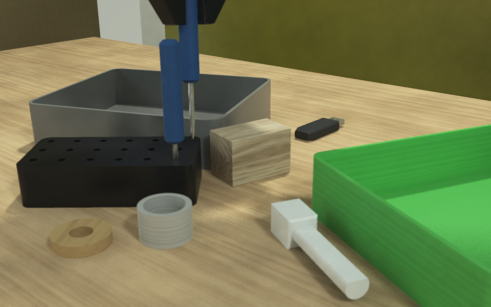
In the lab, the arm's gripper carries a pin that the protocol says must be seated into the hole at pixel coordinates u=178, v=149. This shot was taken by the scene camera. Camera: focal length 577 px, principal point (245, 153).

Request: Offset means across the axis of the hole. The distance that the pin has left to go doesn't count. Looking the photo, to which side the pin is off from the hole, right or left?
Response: Right

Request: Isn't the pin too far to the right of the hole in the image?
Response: Yes

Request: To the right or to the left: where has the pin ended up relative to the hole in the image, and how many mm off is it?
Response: To the right, 9.1 mm

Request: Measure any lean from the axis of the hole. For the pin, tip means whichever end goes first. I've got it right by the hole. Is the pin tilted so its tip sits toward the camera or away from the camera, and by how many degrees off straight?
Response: Tip toward the camera, 7°
